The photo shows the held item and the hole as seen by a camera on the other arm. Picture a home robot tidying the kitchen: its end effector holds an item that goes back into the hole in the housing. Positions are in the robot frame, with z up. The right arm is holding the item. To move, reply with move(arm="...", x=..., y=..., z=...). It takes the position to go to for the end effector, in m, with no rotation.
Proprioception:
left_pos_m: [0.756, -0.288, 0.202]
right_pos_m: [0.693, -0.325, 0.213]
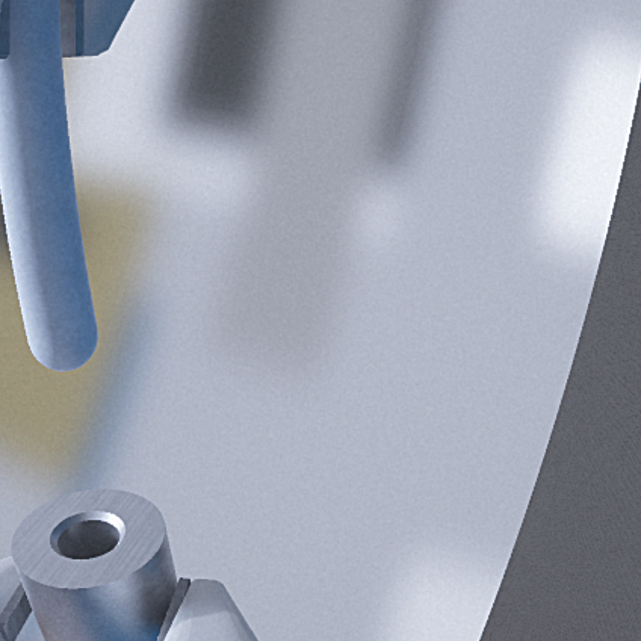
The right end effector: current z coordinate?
0.213
